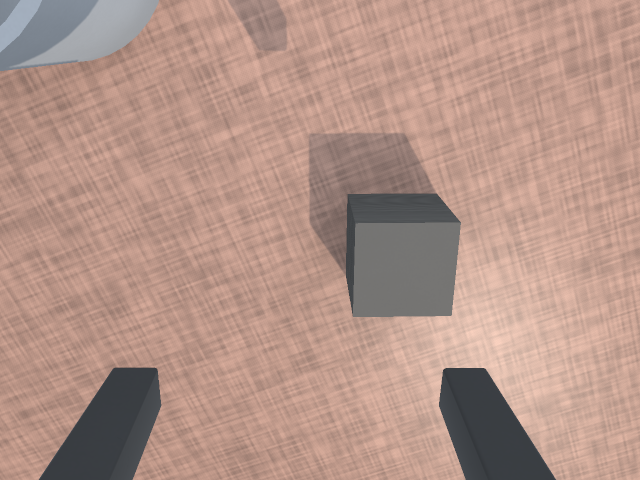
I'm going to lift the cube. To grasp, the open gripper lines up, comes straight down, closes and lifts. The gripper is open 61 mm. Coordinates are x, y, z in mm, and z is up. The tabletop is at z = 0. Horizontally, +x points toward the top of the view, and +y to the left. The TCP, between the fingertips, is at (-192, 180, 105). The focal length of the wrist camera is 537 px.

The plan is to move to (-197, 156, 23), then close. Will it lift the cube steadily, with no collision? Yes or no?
Yes
